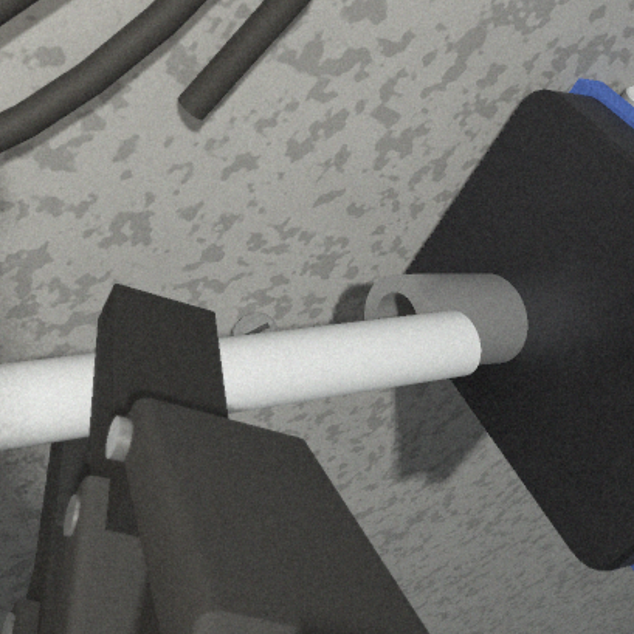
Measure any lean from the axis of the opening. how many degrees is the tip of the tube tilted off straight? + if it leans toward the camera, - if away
+4°

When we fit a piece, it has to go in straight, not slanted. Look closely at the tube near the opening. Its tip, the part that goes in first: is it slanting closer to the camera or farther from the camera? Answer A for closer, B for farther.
A

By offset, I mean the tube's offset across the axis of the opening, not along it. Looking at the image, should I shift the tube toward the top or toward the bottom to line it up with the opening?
Shift it toward the top of the image.

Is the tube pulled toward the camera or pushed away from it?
pulled

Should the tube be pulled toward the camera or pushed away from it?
pushed

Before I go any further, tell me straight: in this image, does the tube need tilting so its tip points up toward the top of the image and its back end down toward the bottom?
No
